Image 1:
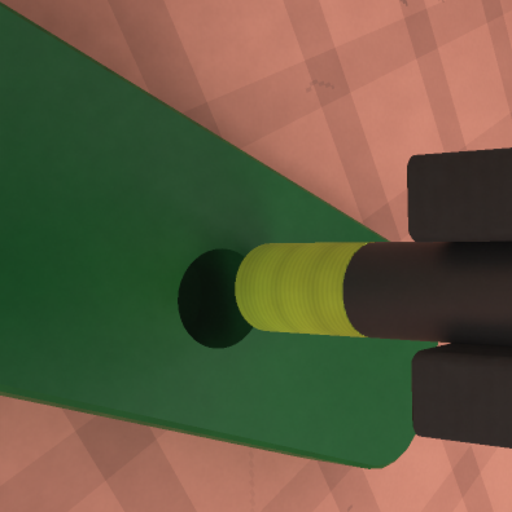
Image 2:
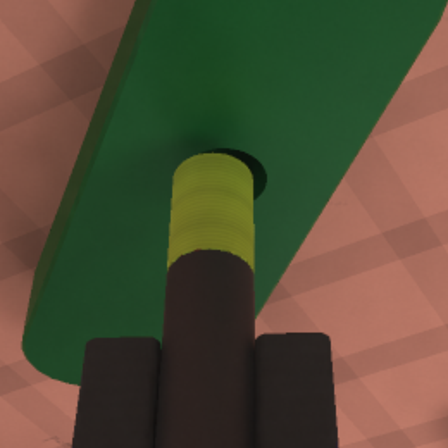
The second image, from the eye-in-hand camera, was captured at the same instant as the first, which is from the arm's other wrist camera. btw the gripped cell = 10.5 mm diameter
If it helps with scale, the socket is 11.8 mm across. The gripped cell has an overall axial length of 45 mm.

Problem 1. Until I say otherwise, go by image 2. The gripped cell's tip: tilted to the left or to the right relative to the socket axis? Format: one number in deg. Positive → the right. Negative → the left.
0

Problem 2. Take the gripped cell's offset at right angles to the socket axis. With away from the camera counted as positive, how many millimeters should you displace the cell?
3.6 mm

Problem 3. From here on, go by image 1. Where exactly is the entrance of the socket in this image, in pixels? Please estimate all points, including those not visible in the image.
(222, 298)

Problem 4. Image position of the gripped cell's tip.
(268, 287)

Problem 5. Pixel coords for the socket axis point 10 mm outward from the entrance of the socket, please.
(283, 300)

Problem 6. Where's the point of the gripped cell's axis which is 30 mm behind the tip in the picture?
(480, 292)

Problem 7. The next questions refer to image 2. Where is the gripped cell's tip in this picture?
(213, 179)

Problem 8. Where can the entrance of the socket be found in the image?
(223, 179)

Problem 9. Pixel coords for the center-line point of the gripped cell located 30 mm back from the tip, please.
(207, 375)

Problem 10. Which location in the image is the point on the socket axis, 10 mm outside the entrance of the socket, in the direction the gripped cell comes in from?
(222, 234)

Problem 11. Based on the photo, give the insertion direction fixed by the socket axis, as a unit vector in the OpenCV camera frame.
[0.00, -0.66, 0.75]

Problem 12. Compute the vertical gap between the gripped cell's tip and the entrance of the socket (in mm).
3.7 mm

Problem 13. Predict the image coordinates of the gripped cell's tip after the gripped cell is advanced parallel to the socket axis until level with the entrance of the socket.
(213, 160)

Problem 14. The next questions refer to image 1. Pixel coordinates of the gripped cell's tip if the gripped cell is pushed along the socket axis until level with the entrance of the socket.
(247, 286)

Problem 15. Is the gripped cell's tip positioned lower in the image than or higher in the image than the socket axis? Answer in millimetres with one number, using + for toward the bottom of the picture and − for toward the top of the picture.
-1.5
